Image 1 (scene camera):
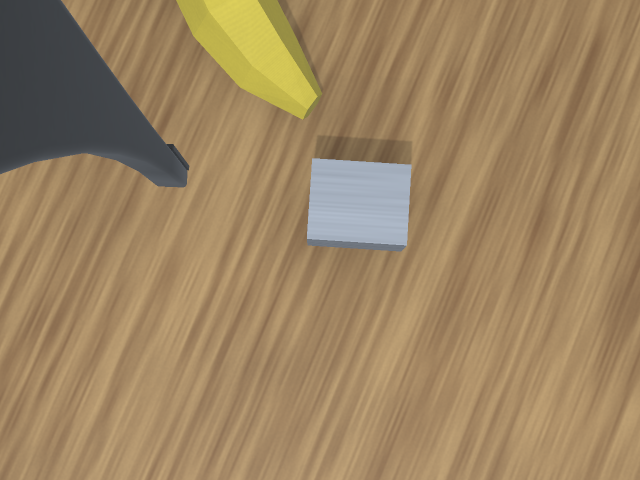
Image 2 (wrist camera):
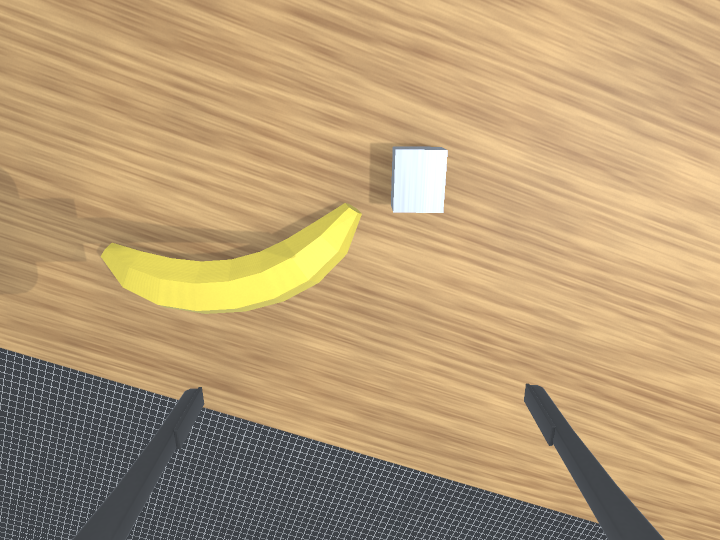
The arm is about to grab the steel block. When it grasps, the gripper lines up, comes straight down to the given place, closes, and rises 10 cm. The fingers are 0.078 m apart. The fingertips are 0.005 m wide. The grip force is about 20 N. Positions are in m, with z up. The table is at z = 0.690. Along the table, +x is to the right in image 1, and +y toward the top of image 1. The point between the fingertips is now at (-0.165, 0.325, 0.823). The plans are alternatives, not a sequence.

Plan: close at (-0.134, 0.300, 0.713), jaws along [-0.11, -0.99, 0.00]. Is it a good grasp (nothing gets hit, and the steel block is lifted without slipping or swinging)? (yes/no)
no

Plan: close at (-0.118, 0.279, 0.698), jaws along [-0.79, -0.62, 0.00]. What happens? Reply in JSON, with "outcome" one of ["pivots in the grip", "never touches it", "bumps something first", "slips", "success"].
{"outcome": "never touches it"}

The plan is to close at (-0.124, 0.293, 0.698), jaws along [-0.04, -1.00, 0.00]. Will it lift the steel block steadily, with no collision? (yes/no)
yes

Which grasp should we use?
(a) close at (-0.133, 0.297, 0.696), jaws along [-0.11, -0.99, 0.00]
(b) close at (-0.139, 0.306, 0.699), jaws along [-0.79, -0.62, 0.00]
(a)

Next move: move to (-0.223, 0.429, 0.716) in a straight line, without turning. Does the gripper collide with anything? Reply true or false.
false

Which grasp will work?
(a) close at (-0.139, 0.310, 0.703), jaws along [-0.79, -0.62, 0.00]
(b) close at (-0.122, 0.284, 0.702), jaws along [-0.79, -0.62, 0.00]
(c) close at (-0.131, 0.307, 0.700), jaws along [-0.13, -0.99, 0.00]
(c)
